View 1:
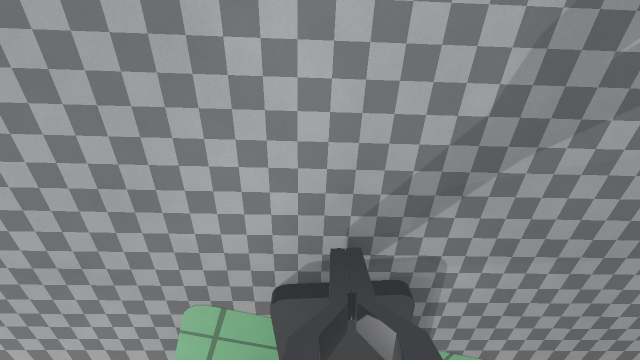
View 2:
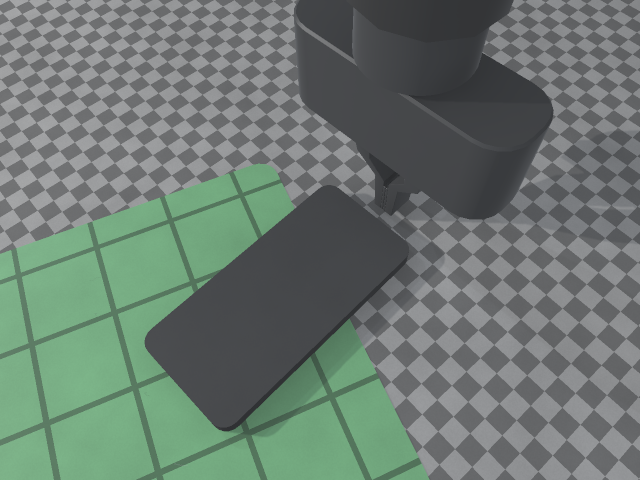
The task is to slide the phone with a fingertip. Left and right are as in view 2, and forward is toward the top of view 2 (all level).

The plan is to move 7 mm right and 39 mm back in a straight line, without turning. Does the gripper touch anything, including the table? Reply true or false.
true
